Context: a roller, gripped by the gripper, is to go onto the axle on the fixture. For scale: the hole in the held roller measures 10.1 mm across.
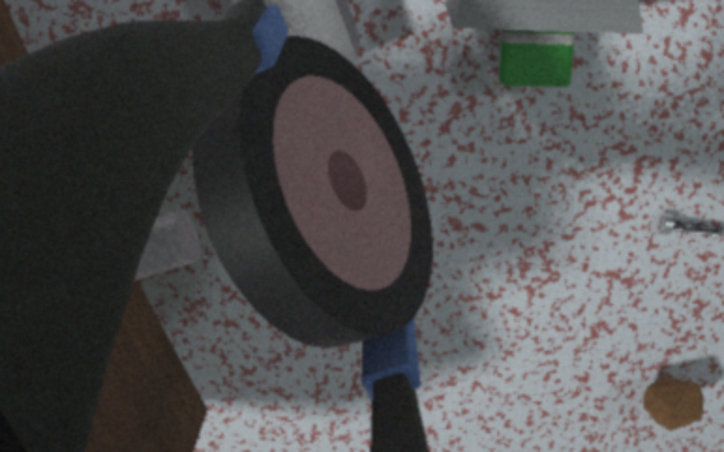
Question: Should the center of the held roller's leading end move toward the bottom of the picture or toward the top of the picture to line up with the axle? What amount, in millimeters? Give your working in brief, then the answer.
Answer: Leading end at (298, 200), axle at (187, 235)
Gap along the axis ≈ 20.3 mm
Pushed straight on, it lands at (187, 237)
Its miss has a component of 1.7 px toward the bottom of the picture
Scale that way ≈ 5.92 px/mm
Offset = 1.7 / 5.92 = 0.3 mm
So: Up, 0.3 mm

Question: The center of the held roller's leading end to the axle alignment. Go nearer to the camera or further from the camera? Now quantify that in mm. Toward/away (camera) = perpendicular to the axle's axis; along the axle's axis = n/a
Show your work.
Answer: Leading end at (298, 200), axle at (187, 235)
Gap along the axis ≈ 20.3 mm
Pushed straight on, it lands at (187, 237)
Its miss has a component of 1.3 px nearer to the camera
Scale that way ≈ 2.18 px/mm
Offset = 1.3 / 2.18 = 0.6 mm
So: Further, 0.6 mm

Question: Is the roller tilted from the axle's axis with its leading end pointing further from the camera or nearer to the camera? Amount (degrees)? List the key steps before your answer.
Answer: If it were straight, the roller would be seen about 76° from end-on
It's seen about 56° from end-on
Its rear end leans 76 - 56 = 20° nearer to the camera, so its leading end points further from the camera
So: Further, 20°
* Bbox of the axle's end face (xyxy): [174, 208, 200, 261]
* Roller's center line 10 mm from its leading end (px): (347, 180)
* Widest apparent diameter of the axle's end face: 55 px
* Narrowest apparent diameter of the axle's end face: 20 px
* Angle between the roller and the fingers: 70°
